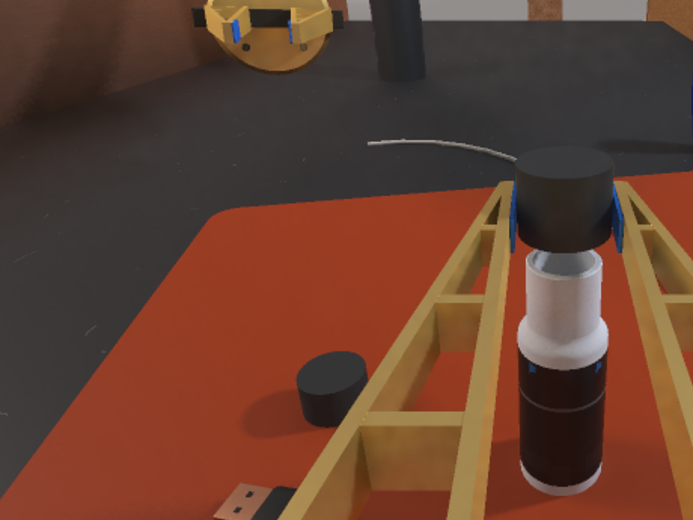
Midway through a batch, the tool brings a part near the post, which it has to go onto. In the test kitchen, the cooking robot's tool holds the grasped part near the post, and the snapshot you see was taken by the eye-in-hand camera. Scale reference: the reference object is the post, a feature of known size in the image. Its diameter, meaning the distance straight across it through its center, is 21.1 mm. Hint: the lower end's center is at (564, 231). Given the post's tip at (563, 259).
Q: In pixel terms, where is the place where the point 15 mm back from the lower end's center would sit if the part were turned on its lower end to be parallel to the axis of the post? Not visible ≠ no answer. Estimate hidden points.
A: (565, 179)

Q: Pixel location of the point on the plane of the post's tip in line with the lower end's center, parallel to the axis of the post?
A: (564, 261)

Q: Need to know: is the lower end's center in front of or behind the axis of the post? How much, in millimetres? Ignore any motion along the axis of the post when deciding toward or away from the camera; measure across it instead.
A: In front, 0.8 mm

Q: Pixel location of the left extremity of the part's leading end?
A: (517, 231)

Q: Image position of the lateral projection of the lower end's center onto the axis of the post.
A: (564, 230)

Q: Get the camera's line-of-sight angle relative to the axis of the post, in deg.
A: 61°
